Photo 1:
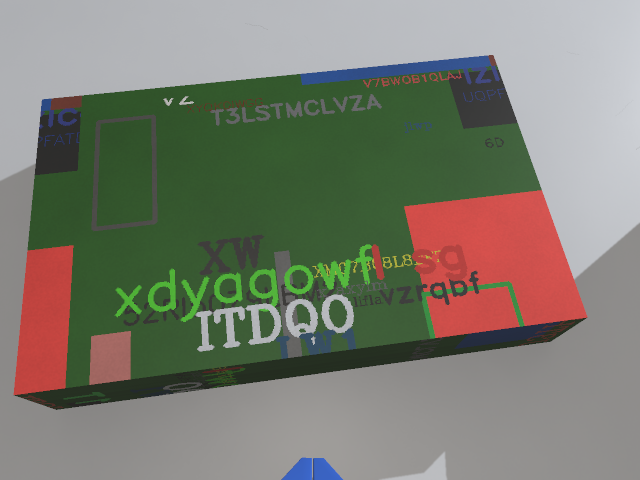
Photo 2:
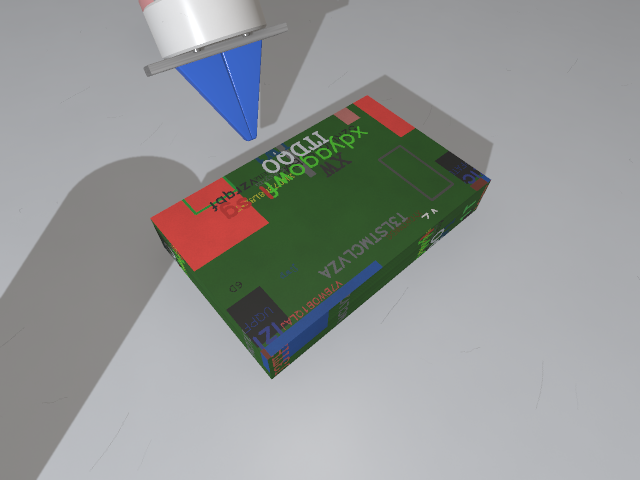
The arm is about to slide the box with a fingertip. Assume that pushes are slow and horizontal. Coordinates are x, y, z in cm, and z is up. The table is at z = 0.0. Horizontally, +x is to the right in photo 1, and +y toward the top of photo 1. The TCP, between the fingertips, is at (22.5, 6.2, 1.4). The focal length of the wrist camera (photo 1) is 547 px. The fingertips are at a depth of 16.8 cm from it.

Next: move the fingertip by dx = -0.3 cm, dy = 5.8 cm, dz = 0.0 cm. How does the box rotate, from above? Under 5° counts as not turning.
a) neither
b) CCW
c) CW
a

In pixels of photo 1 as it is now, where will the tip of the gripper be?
(304, 290)

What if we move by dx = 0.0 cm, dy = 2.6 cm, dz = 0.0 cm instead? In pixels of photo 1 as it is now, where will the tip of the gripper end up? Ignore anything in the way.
(312, 381)
